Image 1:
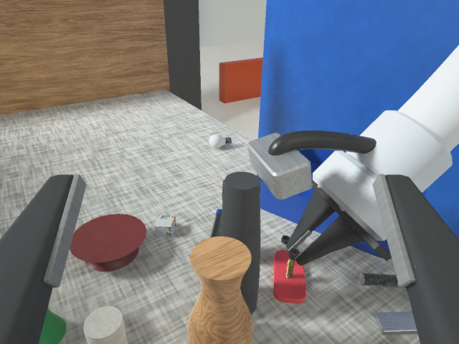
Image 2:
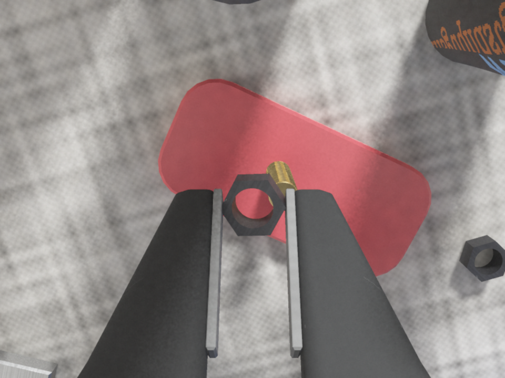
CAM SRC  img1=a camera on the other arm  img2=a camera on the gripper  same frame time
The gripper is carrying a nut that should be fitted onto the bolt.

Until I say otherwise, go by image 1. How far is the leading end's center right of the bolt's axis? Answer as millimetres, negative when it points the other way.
2

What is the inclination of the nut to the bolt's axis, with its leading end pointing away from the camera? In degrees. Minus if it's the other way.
3

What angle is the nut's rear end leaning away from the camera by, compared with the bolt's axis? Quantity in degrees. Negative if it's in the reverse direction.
-3

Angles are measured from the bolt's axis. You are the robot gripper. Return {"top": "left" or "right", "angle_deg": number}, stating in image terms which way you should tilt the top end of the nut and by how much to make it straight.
{"top": "left", "angle_deg": 4}

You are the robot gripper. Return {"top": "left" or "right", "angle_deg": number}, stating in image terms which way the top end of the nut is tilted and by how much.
{"top": "right", "angle_deg": 4}

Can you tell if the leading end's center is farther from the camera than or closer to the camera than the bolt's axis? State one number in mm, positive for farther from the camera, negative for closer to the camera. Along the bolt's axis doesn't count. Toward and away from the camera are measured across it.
-5

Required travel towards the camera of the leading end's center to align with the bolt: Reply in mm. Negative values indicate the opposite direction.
-5
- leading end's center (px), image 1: [293, 256]
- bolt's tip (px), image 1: [291, 259]
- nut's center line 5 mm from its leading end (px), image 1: [294, 252]
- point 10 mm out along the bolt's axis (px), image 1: [292, 251]
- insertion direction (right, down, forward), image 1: [-0.01, 0.87, 0.49]
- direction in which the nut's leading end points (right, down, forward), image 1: [-0.07, 0.83, 0.55]
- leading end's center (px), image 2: [255, 200]
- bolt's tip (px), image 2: [283, 196]
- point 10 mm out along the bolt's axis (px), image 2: [286, 210]
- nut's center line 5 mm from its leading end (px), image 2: [252, 208]
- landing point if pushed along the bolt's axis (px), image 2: [255, 188]
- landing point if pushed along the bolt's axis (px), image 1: [292, 263]
